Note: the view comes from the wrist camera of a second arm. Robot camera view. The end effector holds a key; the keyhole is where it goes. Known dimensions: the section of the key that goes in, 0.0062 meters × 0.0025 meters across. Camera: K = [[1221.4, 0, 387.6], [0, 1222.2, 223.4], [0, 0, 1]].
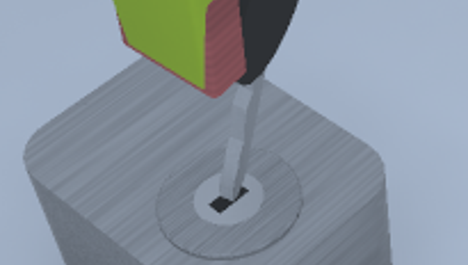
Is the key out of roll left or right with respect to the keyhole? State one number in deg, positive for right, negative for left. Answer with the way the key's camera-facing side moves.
23

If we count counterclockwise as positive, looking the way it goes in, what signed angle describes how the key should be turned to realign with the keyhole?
-23°

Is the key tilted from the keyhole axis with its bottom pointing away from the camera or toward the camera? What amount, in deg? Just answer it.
toward, 4 deg

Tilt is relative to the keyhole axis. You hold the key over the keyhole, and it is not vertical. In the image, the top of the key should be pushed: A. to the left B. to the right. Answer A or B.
A

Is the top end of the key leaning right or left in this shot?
Right.

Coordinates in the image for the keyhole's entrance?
[228, 198]

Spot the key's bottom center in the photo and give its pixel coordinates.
[229, 195]

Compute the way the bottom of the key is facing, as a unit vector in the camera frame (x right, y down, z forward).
[-0.22, 0.72, 0.65]

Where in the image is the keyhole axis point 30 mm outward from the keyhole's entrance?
[199, 69]

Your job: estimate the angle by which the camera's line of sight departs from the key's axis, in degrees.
49 deg

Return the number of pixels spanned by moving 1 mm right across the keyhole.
5.9

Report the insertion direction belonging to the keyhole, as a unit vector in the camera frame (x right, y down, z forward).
[0.05, 0.64, 0.77]

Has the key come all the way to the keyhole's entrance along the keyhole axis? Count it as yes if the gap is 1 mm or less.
yes

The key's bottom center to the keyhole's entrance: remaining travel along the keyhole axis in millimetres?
0.6 mm

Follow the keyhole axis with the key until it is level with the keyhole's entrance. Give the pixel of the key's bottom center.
[229, 198]
